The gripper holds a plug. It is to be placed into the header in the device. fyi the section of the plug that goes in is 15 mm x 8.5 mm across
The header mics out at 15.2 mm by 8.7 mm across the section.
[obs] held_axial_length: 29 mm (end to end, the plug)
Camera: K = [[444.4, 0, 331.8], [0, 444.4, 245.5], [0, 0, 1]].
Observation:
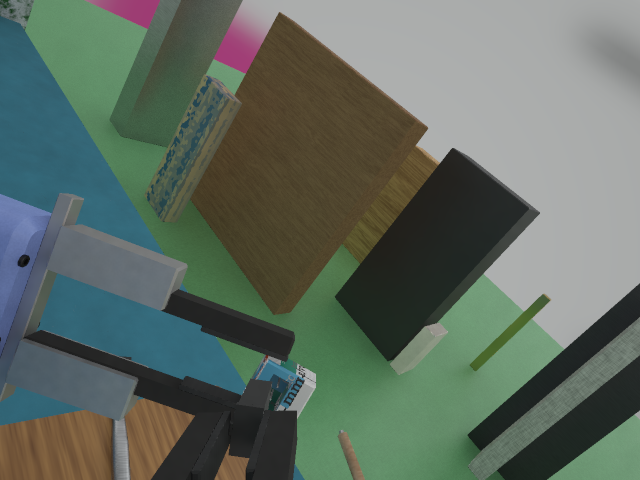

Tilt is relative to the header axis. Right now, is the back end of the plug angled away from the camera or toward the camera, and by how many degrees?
Toward the camera, 3 degrees
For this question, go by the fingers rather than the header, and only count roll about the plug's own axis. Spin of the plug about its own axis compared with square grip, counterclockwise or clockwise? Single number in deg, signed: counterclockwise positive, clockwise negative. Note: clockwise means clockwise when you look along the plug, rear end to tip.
-10
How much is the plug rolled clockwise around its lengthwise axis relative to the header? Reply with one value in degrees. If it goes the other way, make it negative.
-22
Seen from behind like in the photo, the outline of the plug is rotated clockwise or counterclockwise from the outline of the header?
counterclockwise
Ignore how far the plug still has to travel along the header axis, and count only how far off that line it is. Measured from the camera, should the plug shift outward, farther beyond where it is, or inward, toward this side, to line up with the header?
Outward
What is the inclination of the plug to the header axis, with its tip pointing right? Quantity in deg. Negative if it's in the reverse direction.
1
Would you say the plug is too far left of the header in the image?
Yes
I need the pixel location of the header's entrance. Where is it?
[273, 394]
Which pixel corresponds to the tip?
[258, 399]
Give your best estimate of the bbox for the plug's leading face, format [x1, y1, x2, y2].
[244, 378, 272, 419]
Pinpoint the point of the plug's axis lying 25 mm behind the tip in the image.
[248, 426]
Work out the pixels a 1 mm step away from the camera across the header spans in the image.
2.4
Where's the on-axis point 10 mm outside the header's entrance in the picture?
[271, 404]
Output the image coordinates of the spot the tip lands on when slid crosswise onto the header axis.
[270, 407]
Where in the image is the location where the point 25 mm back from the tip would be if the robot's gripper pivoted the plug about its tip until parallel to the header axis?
[248, 430]
